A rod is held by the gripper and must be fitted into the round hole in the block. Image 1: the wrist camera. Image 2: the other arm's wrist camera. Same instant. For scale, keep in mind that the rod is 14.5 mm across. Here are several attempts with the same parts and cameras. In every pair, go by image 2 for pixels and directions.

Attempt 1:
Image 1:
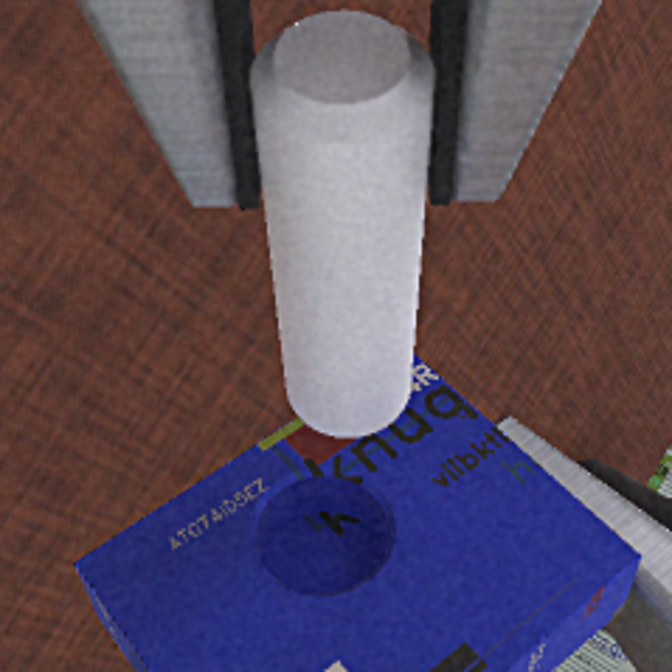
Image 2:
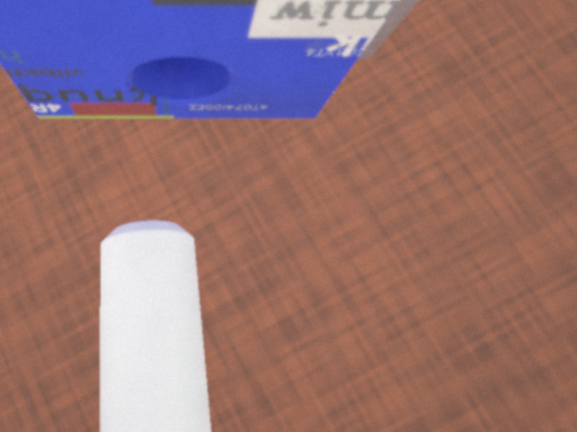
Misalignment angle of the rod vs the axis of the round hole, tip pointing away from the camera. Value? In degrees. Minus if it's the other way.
7
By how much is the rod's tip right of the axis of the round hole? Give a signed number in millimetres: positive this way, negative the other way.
-5.4
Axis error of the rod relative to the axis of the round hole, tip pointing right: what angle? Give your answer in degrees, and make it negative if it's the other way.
-4
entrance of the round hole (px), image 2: (180, 83)

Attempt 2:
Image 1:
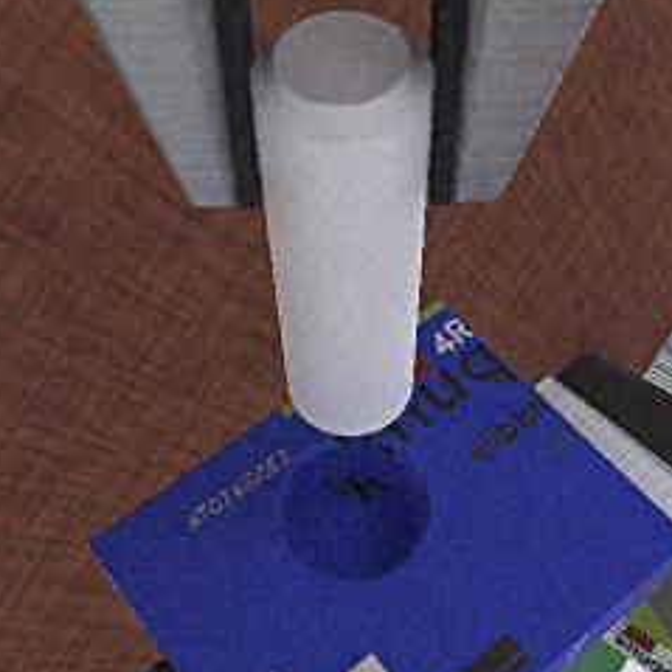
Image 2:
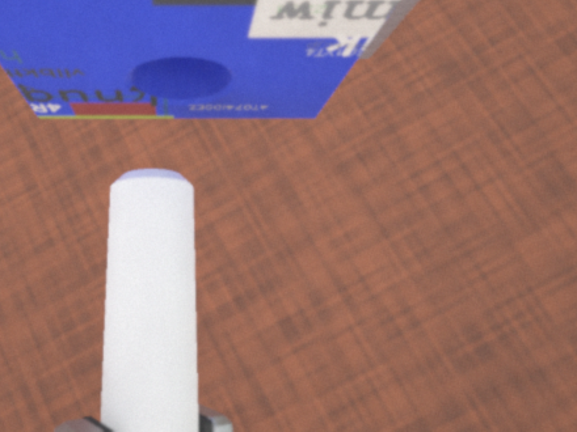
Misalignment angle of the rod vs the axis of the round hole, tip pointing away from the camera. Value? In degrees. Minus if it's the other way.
0
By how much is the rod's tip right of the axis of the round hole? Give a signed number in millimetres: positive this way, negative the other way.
-5.0
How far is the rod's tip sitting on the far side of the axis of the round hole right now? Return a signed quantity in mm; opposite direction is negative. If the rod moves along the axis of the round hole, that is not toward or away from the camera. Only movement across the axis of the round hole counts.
6.4
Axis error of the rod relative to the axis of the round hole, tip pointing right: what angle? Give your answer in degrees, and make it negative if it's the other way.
0
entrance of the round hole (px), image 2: (180, 83)

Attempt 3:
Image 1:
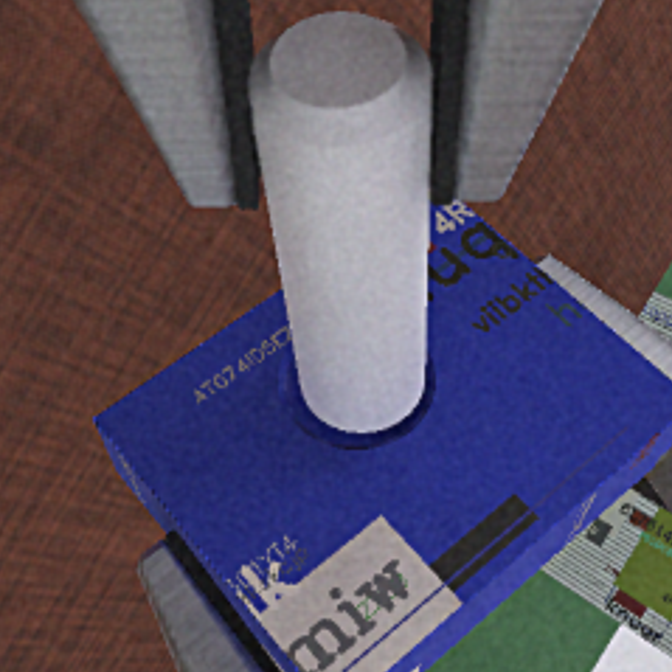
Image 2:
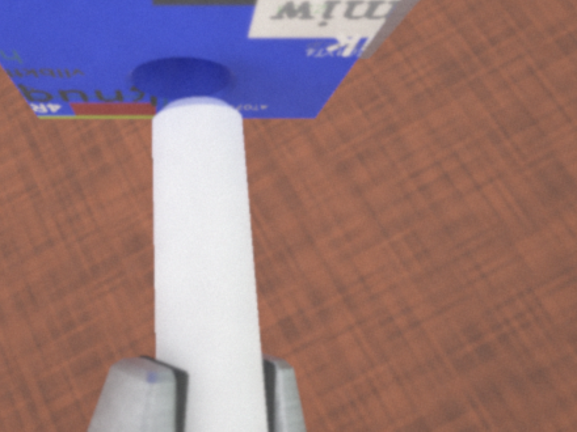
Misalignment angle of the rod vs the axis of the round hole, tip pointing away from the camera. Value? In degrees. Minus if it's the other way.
-2
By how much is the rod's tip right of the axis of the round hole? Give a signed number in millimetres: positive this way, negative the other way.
2.6
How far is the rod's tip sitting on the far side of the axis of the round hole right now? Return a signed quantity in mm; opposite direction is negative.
-4.0
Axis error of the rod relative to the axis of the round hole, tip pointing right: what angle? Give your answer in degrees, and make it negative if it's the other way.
-2
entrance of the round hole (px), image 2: (180, 83)

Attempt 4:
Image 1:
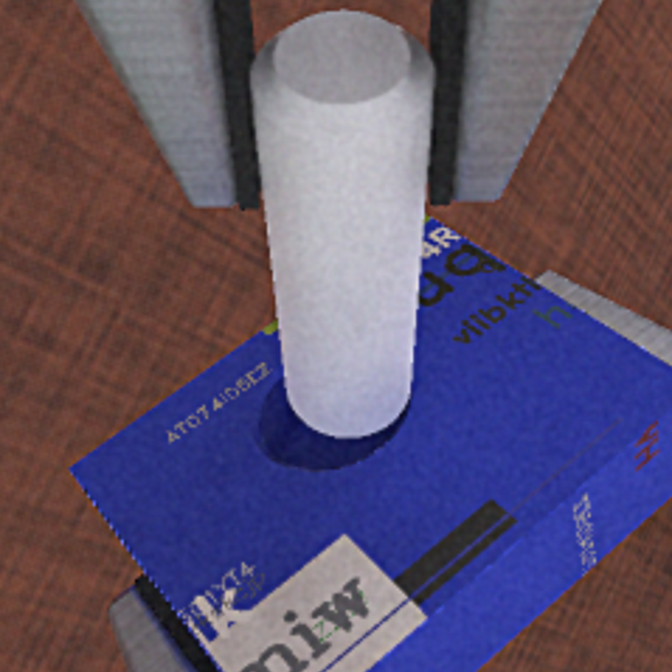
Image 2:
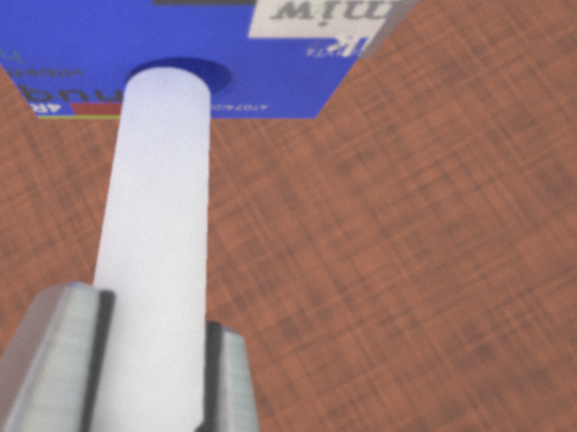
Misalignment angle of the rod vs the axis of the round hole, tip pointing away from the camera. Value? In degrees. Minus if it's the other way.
16
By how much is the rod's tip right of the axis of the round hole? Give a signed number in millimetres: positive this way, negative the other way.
-2.2
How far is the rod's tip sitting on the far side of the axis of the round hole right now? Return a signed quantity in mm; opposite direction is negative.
-1.6
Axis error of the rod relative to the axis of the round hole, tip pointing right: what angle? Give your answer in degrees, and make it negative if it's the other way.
4
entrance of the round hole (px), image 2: (180, 83)

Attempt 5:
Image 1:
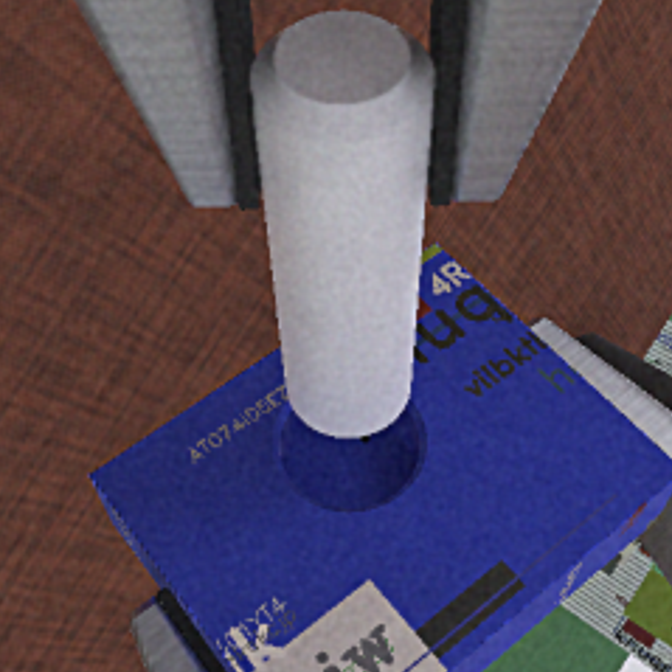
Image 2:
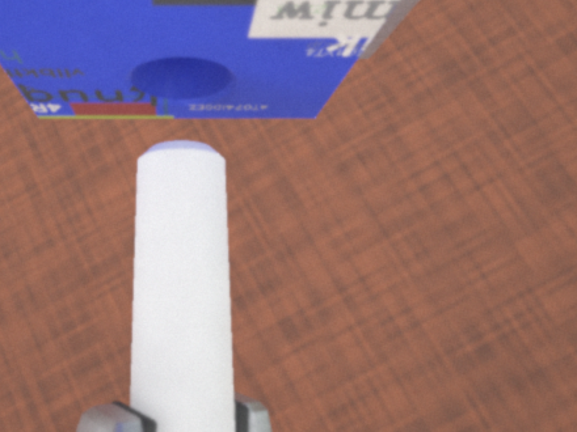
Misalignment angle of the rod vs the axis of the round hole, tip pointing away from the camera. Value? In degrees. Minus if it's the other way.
0
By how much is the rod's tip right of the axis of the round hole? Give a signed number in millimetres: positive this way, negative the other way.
0.0
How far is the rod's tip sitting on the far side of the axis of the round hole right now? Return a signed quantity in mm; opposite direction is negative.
0.0
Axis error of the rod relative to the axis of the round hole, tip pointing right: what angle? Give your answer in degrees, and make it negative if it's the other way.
0
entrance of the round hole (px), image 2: (180, 83)

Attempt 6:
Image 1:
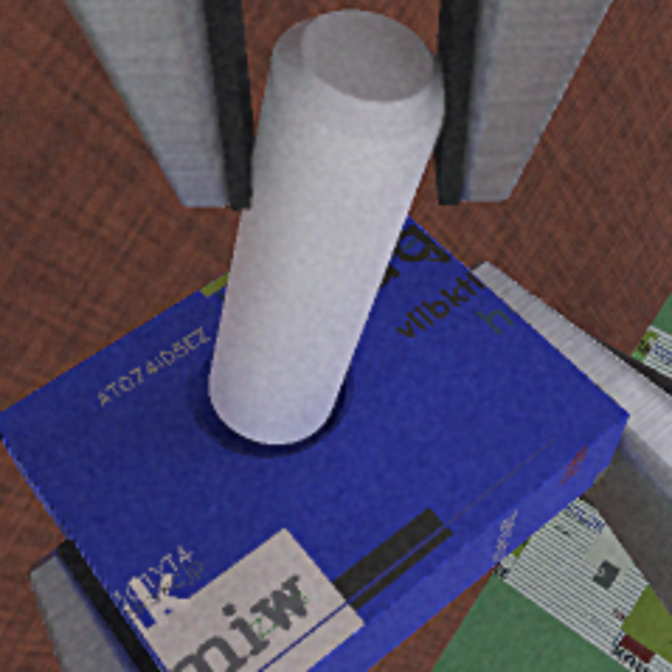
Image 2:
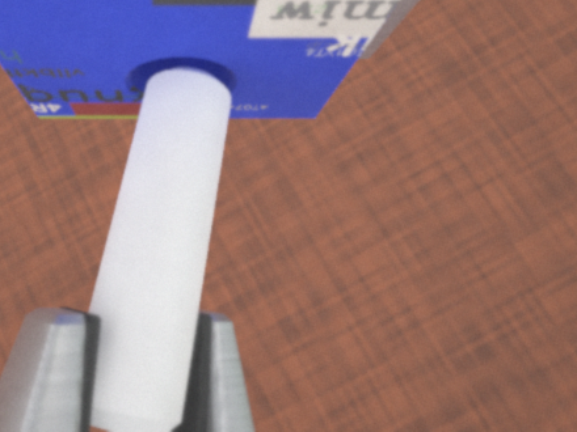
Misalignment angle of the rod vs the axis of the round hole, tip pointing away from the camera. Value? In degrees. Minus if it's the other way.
7
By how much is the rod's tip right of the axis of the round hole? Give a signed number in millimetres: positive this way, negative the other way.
1.7
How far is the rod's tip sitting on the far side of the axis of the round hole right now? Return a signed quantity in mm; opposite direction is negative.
-2.2
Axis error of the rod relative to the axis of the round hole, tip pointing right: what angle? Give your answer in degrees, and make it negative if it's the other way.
10
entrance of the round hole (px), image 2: (180, 83)
